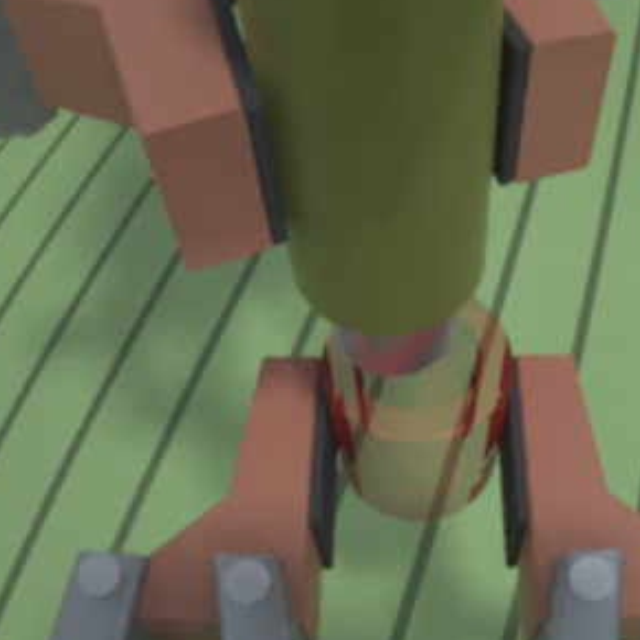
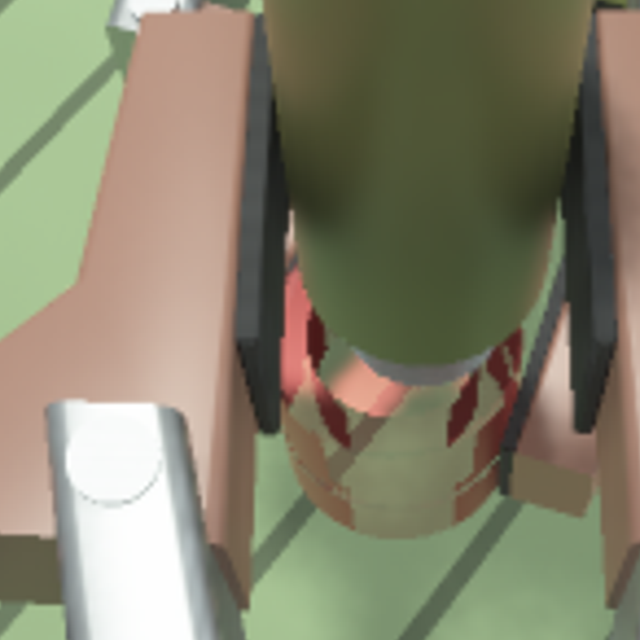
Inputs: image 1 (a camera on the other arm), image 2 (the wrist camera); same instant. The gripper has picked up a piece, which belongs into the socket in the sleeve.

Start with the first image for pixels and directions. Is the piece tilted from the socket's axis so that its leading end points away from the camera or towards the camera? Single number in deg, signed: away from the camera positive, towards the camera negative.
-1
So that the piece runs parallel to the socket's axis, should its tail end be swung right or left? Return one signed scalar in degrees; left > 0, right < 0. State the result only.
-1
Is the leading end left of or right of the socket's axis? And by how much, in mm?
2 mm left
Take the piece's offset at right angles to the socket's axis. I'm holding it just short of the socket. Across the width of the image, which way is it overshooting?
To the left.
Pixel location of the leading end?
(393, 327)
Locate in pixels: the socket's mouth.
(417, 354)
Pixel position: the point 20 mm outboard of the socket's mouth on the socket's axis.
(415, 227)
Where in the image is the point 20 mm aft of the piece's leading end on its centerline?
(383, 184)
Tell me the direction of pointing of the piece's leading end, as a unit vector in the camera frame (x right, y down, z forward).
[-0.01, 0.55, 0.83]
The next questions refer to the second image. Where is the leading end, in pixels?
(422, 315)
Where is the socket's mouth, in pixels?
(393, 335)
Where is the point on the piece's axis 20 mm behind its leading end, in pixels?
(424, 190)
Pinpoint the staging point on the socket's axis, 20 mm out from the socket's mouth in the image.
(388, 216)
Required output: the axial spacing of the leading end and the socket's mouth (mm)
5
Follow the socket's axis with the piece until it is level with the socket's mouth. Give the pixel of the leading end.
(422, 342)
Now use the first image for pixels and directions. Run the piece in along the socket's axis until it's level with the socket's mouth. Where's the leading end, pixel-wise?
(395, 356)
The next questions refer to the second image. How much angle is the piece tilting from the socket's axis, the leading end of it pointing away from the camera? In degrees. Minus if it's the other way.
+1
